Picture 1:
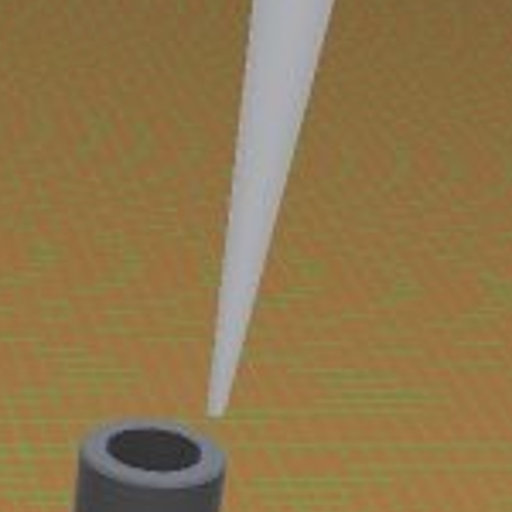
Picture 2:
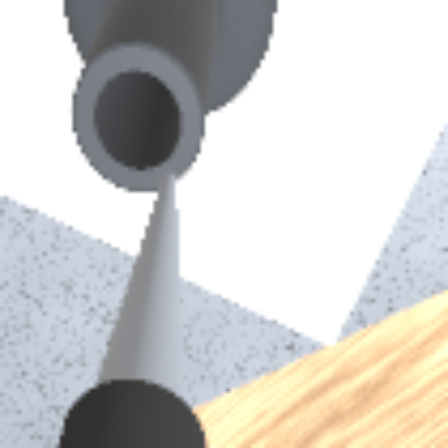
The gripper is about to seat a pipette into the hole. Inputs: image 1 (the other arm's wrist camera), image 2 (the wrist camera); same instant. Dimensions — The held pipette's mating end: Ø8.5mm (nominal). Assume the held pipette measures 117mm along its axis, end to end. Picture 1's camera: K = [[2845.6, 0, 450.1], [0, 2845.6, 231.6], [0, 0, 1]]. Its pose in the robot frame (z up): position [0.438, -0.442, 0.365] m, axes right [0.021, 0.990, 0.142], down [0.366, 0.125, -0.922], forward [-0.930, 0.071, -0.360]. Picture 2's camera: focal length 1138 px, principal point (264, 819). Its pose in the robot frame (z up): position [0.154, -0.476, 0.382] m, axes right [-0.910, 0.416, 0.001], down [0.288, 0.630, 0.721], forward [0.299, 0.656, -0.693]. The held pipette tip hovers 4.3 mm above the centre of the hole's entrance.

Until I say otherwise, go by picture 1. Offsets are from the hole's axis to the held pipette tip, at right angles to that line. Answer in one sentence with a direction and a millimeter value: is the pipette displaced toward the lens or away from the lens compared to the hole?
It is displaced 1.1 mm away from the lens.

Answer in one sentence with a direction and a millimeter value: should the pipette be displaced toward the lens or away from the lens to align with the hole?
It should be displaced 1.1 mm toward the lens.

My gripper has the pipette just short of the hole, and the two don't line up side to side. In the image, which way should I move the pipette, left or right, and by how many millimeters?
Left, 5.6 mm

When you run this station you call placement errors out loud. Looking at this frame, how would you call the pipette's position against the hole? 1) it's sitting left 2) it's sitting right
2

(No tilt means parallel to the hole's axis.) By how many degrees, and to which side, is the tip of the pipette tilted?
3° to the left

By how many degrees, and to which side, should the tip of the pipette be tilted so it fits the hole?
3° to the right

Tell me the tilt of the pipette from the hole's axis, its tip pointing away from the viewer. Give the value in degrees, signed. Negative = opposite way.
1
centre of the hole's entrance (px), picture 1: (154, 449)
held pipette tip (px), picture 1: (215, 412)
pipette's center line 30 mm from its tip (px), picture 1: (267, 134)
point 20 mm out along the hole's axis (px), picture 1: (175, 264)
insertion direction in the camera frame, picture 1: [-0.14, 0.92, 0.36]
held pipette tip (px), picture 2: (169, 180)
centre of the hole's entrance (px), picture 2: (138, 121)
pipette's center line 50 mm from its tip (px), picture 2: (137, 422)
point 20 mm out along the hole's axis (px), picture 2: (122, 182)
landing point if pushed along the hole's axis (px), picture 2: (171, 167)
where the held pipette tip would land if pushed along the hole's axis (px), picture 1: (210, 451)

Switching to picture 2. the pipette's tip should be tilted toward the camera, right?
no

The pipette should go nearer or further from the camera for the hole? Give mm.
Nearer, 3.4 mm.

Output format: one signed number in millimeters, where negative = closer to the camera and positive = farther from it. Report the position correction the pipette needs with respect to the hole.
-3.4
